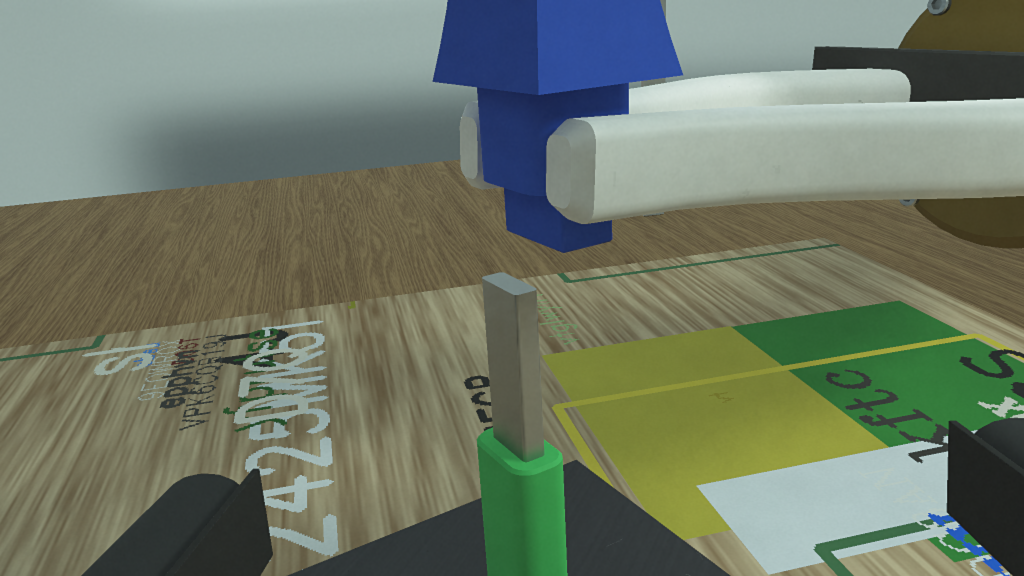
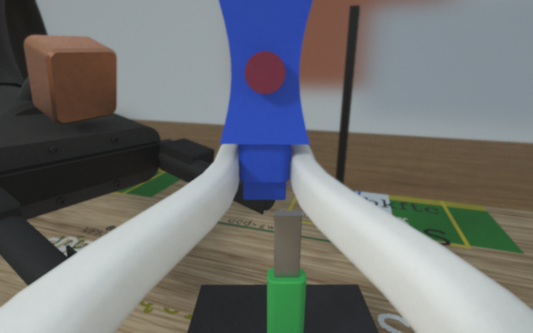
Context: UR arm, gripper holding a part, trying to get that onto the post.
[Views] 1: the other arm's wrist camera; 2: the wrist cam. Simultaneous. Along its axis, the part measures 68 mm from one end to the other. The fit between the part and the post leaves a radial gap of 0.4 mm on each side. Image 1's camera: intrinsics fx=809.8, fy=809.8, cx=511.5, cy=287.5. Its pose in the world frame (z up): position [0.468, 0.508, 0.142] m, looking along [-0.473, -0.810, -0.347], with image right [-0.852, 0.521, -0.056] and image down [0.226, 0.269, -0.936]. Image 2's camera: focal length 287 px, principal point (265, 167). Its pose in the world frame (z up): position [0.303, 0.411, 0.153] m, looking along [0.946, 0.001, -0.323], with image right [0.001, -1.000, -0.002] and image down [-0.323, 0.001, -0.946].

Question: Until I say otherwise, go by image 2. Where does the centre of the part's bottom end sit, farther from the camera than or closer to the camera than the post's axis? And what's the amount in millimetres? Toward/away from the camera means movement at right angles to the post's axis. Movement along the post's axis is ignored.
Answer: Closer, 3.8 mm
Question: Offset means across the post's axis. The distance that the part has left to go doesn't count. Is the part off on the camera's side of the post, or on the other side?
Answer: the camera's side
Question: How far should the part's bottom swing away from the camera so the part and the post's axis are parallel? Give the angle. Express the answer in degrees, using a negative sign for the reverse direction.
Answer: 0
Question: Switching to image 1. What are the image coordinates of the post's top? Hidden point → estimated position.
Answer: (508, 283)
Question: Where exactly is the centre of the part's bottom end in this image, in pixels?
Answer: (557, 236)
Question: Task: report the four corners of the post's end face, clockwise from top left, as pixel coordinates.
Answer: (480, 277), (502, 271), (538, 289), (515, 295)
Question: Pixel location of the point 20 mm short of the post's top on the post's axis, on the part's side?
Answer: (501, 159)
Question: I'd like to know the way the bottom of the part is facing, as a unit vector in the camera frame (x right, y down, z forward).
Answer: [0.06, 0.94, 0.34]
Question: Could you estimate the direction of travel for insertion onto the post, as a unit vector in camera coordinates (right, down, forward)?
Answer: [0.06, 0.94, 0.35]
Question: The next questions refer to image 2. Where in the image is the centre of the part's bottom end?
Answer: (264, 195)
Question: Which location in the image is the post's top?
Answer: (288, 212)
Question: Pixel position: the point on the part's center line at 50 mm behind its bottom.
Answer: (265, 53)
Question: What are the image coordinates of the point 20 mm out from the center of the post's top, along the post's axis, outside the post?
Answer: (289, 165)
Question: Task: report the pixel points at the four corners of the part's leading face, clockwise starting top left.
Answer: (244, 190), (284, 190), (285, 200), (242, 200)
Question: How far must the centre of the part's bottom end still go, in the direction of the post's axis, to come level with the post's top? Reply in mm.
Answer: 9.4 mm
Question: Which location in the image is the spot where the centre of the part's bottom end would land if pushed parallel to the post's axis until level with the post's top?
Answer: (264, 217)
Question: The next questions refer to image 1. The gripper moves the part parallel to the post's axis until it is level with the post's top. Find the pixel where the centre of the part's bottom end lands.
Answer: (559, 294)
